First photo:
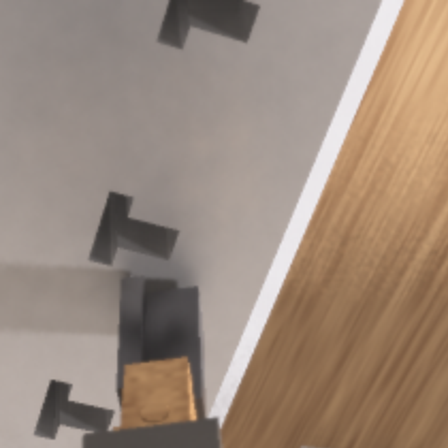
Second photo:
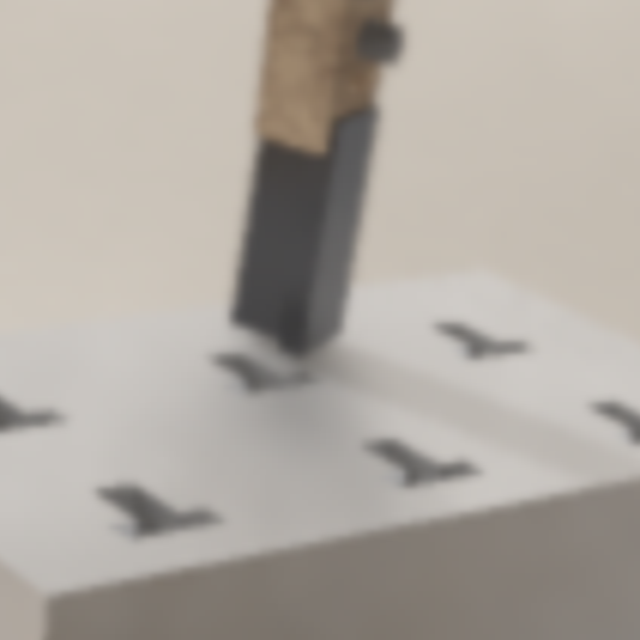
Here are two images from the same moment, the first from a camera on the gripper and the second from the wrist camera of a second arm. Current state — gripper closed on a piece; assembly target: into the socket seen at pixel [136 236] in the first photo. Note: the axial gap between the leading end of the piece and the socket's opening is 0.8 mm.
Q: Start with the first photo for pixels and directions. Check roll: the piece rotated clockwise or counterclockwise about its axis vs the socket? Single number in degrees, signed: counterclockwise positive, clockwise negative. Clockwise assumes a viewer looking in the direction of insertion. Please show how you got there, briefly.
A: Across its tip, its midline runs from (129, 308) to (198, 298)
Matched to the socket, that would run from (130, 294) to (197, 312)
So it's rolled about 27° counterclockwise
Answer: 27

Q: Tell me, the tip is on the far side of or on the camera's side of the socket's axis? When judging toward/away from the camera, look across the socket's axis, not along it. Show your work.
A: The first photo: tip at (163, 303), socket at (136, 236)
The second photo: tip at (279, 334), socket at (251, 371)
Let g be the gap along the axis, d the offset away from the first photo's camera, and s the offset to the right in the first photo
s ≈ 2.4 mm
In the first photo it looks 8.1 mm out along the axis: 0.49 g + 0.87 d - 0.01 s = 8.1
In the second photo it looks 3.7 mm out along the axis: 0.94 g + 0.29 d + 0.16 s = 3.7
Solving: g = 0.8 mm, d = 8.9 mm
Answer: Far side

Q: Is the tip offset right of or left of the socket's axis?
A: Right

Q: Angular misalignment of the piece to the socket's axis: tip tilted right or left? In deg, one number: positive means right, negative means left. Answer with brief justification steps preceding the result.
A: Tip at (163, 303)
20 mm back along its center line: (163, 403)
If it were straight, that would be at (174, 402)
The difference has a component of 10.4 px left
At about 9.13 px/mm, that's 10.4 / 9.13 = 1.1 mm
Its tail end leans asin(1.1 / 20) = 3° that way, so its tip points right
Answer: 3
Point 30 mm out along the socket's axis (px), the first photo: (149, 388)
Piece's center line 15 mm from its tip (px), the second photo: (304, 179)
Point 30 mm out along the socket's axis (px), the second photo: (285, 41)
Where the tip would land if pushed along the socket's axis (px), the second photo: (278, 342)
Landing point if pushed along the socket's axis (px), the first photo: (163, 299)

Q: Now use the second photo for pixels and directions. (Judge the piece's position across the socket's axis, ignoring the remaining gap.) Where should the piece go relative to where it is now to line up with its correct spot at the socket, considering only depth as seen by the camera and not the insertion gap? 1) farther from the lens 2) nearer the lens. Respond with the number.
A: 2

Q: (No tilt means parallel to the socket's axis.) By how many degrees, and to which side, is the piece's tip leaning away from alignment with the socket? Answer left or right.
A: 3 degrees, left

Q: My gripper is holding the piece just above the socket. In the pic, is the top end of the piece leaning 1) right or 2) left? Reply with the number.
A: 1
